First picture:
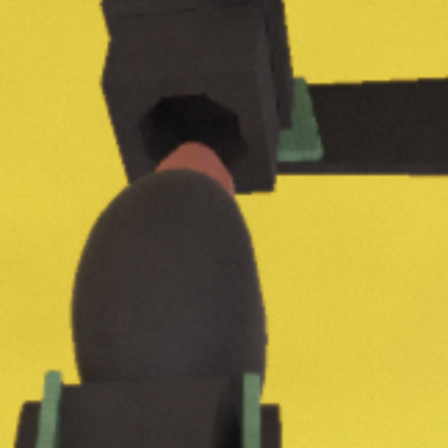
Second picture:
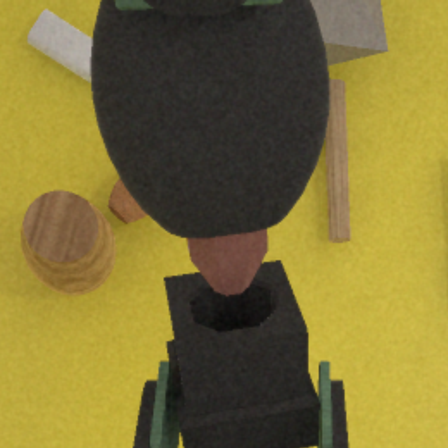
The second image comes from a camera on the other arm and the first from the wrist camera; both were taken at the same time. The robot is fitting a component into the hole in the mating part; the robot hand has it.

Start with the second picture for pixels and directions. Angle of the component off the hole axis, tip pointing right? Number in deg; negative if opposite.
0
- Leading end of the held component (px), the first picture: (194, 159)
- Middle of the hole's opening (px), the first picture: (190, 140)
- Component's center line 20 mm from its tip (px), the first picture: (179, 277)
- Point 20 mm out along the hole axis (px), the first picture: (175, 255)
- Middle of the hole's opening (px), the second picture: (232, 302)
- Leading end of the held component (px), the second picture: (230, 284)
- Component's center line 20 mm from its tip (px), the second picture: (218, 155)
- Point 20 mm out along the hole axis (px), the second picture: (219, 178)
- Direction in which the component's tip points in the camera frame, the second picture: [0.03, 0.73, 0.69]
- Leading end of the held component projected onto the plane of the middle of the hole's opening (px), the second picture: (233, 305)
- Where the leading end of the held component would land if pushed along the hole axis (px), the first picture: (197, 139)
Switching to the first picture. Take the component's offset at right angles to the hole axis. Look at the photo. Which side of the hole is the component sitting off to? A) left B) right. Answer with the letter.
B
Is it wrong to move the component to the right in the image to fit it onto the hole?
Yes
